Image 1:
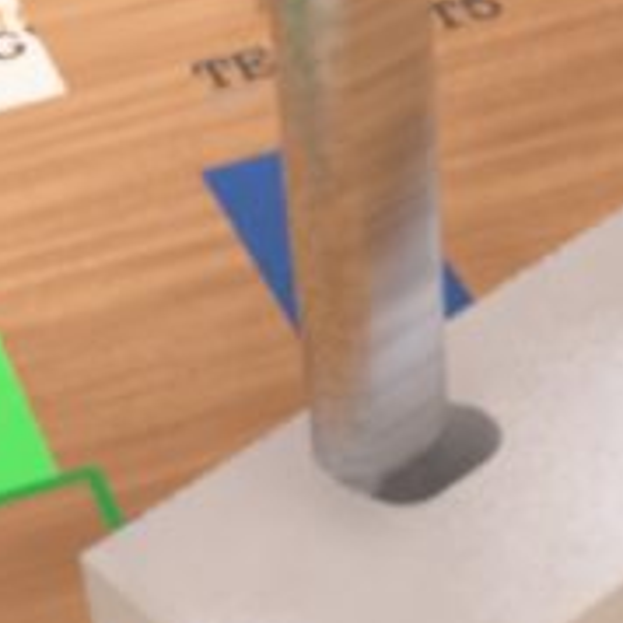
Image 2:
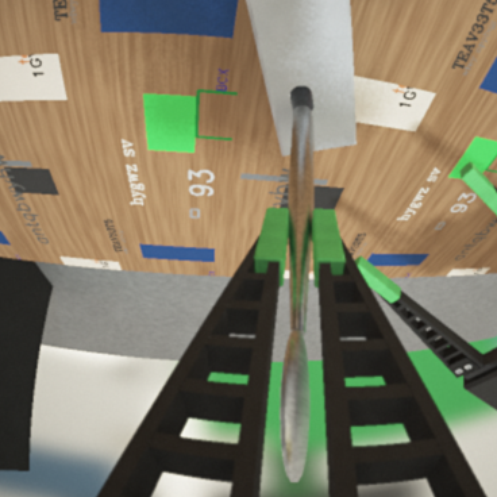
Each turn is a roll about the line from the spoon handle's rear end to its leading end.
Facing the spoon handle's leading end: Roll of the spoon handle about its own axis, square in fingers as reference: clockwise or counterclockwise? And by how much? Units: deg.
Clockwise, 10°

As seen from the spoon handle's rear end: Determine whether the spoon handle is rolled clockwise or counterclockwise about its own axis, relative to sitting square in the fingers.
Counterclockwise
